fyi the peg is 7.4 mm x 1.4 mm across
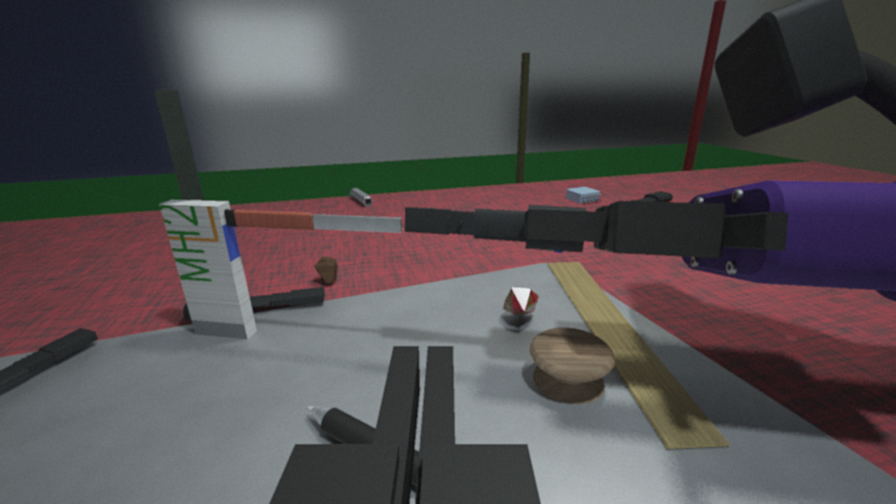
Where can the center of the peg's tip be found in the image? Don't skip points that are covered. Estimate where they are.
(401, 225)

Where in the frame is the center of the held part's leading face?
(406, 219)

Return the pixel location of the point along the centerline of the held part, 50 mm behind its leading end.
(516, 226)

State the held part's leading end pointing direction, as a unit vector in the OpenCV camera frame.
[-0.98, -0.07, 0.18]

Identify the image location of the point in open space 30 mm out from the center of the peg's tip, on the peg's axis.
(465, 228)

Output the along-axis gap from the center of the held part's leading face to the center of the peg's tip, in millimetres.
2.4 mm

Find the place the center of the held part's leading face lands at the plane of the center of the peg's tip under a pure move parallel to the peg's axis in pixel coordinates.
(401, 219)

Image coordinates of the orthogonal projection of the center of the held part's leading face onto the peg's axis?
(406, 225)

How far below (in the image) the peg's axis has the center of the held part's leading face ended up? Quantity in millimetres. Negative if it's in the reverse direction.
-2.9

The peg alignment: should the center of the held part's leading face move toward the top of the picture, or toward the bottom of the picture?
Down

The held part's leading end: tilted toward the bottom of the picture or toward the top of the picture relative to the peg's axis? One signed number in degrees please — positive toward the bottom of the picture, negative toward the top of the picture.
-1.2

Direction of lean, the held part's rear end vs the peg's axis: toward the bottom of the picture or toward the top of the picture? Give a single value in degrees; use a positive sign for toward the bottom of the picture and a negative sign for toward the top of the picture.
1.2

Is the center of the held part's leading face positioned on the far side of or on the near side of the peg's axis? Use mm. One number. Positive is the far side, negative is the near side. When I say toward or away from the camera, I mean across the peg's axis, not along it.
-1.6

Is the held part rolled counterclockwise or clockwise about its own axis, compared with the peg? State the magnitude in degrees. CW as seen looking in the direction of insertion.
Clockwise, 15.1°

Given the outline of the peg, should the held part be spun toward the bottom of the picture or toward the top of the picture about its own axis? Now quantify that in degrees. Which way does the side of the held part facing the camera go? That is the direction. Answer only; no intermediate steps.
Down, 15.1°
